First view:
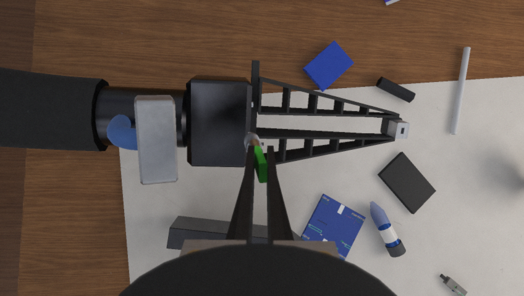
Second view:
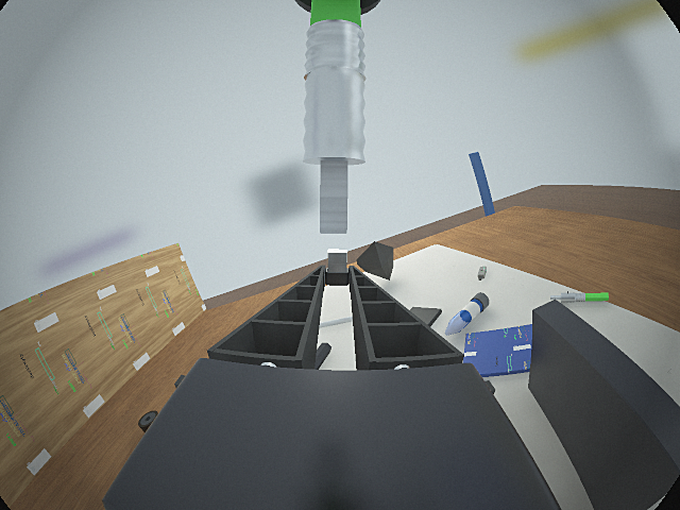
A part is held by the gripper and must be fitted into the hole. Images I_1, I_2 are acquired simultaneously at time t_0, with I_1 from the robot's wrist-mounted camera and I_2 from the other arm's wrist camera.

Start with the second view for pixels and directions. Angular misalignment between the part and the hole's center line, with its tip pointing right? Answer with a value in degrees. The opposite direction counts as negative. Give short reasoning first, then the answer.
Tip at (333, 232)
50 mm back along its center line: (335, 7)
If it were straight, that would be at (335, 7)
The difference has a component of 0.0 px right
At about 4.67 px/mm, that's 0.0 / 4.67 = 0.0 mm
Its rear end leans asin(0.0 / 50) = 0° that way
=> 0

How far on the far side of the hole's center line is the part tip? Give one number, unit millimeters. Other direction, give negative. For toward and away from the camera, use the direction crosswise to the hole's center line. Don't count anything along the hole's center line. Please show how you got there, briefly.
The second view: tip at (333, 232), hole at (337, 250)
The first view: tip at (249, 135), hole at (402, 130)
Let g be the gap along the axis, d the offset away from the second view's camera, and s the offset to the right in the second view
s ≈ -1.3 mm
In the second view it looks 3.3 mm out along the axis: 0.98 g + 0.2 d = 3.3
In the first view it looks -86.8 mm out along the axis: 0.56 g + 0.78 d + 0.29 s = -86.8
Solving: g = 30.4 mm, d = -132.7 mm
=> -132.7

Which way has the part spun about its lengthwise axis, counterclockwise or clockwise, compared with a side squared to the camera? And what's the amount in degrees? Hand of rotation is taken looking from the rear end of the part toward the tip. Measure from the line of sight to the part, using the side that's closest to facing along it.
2 degrees counterclockwise
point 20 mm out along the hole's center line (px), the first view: (416, 137)
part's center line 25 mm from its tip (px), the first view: (253, 145)
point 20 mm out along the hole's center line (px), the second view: (337, 223)
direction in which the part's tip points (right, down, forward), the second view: [-0.01, 0.98, 0.21]
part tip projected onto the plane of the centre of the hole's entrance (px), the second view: (331, 367)
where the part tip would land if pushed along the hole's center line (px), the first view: (246, 125)
